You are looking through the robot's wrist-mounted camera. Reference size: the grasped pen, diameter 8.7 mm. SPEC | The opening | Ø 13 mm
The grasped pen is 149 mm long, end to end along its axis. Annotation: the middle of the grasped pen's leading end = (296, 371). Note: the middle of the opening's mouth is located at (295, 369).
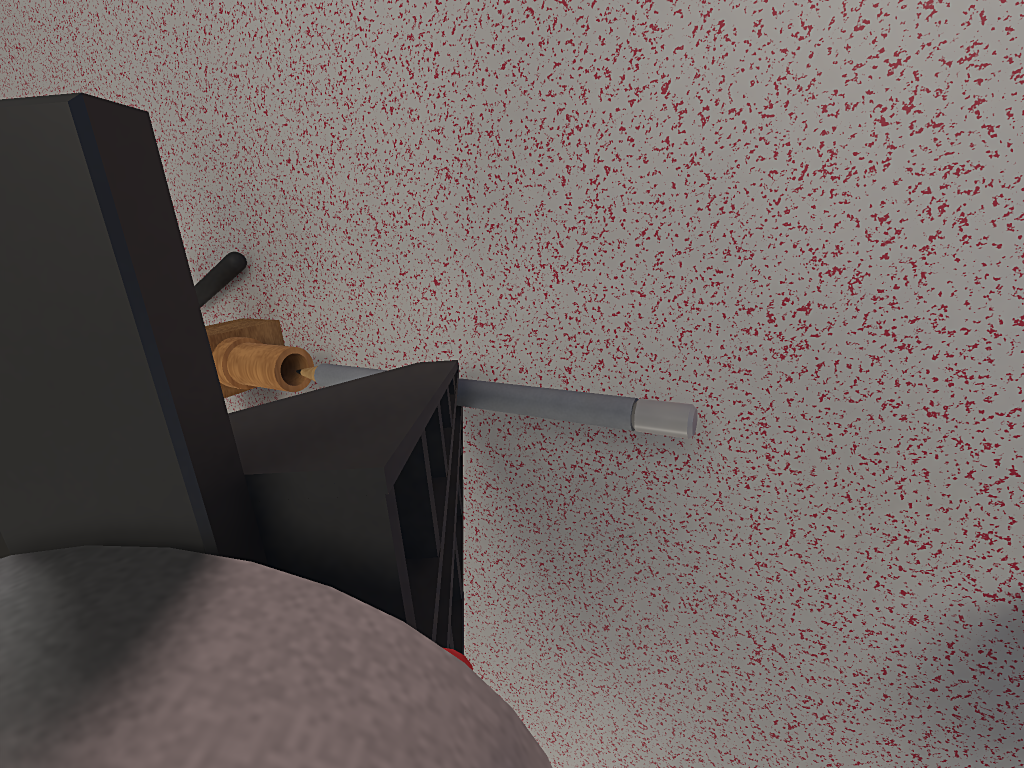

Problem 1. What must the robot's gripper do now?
It's lined up and straight, so slide it straight in.

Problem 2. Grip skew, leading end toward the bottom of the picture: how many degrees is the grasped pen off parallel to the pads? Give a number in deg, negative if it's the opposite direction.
0
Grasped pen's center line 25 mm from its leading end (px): (341, 377)
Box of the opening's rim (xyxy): [280, 353, 308, 385]
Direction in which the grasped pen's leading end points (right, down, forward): [-0.87, -0.10, 0.49]
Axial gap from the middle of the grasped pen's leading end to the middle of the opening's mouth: 2.5 mm
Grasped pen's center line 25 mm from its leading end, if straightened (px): (341, 377)
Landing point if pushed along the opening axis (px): (292, 370)
